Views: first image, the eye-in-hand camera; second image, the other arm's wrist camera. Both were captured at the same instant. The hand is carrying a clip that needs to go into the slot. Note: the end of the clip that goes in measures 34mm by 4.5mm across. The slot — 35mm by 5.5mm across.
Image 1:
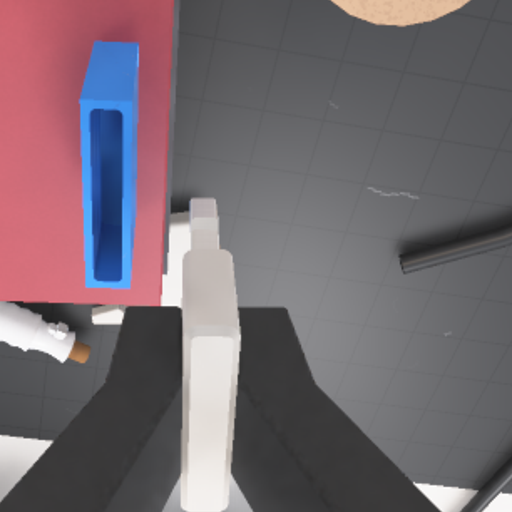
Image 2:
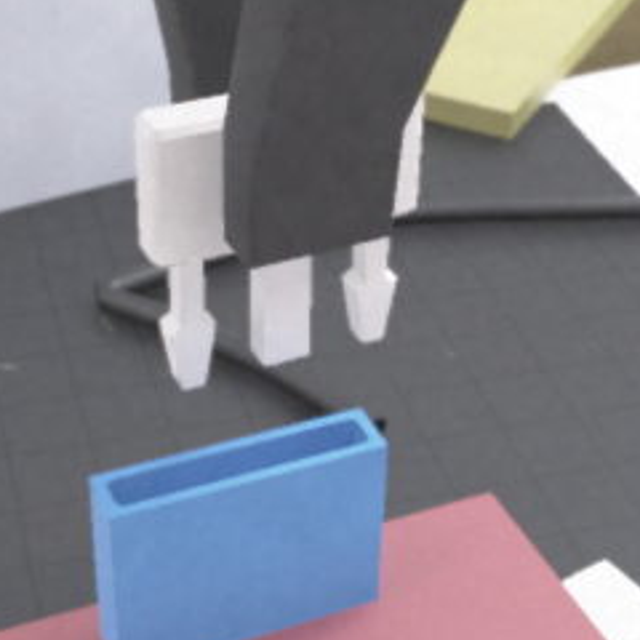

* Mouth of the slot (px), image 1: (107, 201)
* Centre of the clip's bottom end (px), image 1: (200, 270)
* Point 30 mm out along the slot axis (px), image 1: (92, 306)
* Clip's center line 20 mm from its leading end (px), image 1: (203, 340)
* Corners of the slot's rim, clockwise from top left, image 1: (89, 108), (122, 109), (122, 282), (93, 281)
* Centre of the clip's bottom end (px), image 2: (279, 354)
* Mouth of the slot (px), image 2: (240, 460)
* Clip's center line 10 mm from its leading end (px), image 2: (280, 294)
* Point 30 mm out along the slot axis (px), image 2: (239, 265)
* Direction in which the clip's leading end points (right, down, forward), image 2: [-0.03, 0.83, 0.55]
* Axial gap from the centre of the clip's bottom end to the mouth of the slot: 2.0 mm
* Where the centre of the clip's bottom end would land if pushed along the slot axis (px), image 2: (279, 366)
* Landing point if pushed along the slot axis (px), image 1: (200, 263)
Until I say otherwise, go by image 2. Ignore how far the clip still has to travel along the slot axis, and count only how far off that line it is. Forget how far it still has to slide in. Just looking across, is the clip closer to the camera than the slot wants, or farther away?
farther away
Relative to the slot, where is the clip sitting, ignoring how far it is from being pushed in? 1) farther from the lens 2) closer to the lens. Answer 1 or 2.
1
